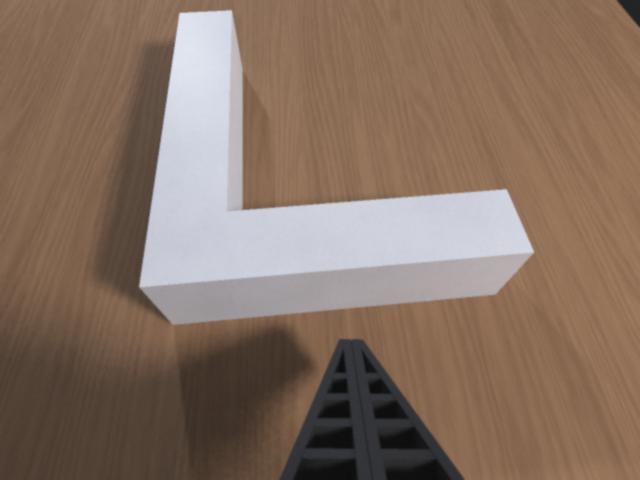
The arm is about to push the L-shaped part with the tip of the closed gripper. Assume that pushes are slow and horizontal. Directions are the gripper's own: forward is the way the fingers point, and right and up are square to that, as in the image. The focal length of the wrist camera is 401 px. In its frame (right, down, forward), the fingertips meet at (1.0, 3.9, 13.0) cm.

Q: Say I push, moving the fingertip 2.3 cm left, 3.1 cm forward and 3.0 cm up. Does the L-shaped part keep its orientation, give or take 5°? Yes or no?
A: Yes
